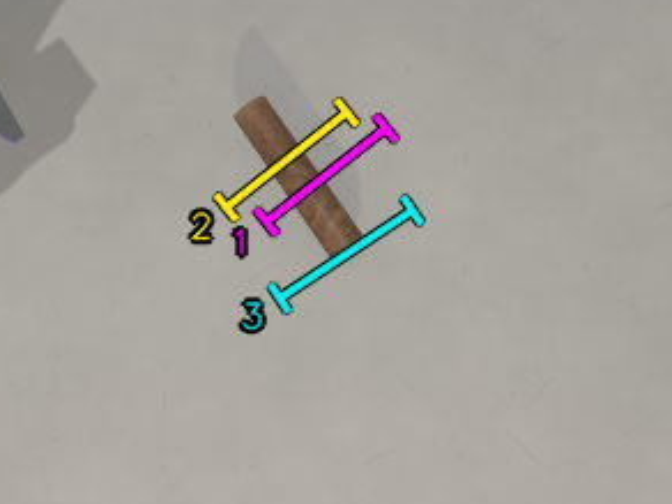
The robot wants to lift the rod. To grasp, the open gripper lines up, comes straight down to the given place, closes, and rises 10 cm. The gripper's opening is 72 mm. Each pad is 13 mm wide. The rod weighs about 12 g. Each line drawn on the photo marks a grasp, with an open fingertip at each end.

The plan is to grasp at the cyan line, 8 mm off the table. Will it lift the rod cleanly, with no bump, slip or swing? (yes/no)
yes
